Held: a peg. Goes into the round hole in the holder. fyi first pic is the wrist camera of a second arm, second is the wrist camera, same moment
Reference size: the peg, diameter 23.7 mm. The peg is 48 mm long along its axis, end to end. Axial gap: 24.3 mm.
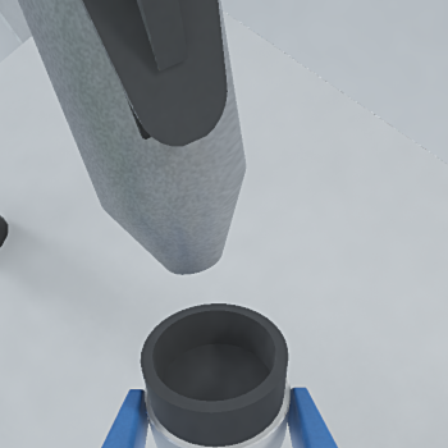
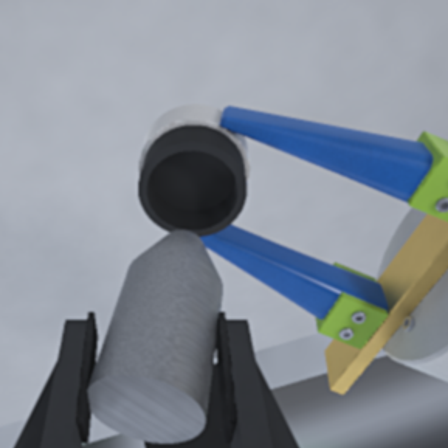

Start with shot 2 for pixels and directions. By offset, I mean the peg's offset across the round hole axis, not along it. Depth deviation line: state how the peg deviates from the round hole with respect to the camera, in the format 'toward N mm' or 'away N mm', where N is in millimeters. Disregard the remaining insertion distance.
away 2.1 mm

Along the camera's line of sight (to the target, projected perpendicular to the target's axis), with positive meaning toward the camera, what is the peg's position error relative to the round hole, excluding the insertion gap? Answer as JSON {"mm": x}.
{"mm": -2.1}

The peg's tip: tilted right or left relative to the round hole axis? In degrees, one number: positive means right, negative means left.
6

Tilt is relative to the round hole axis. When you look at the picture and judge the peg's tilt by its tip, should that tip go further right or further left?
The tip should go further left.

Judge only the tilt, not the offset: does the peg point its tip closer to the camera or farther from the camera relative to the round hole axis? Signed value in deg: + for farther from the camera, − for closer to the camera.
-8
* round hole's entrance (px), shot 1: [213, 350]
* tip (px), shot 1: [193, 257]
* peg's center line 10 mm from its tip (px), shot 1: [179, 206]
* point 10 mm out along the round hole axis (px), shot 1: [211, 317]
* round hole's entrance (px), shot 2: [191, 192]
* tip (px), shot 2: [183, 245]
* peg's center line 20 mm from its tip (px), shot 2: [170, 302]
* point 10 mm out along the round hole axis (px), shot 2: [190, 210]
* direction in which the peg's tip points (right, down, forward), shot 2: [0.20, -0.64, 0.74]
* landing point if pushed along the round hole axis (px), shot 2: [187, 198]
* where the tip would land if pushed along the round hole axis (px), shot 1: [203, 350]

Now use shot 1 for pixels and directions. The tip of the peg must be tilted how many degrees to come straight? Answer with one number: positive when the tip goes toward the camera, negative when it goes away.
-4°

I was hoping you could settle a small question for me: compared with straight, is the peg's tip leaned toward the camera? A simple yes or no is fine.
Yes
